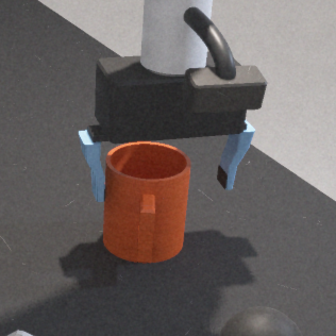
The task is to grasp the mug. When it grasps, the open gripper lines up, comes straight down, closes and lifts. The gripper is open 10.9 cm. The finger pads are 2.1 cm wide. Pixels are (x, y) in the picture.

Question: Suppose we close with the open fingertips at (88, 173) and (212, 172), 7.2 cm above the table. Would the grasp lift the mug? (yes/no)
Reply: yes
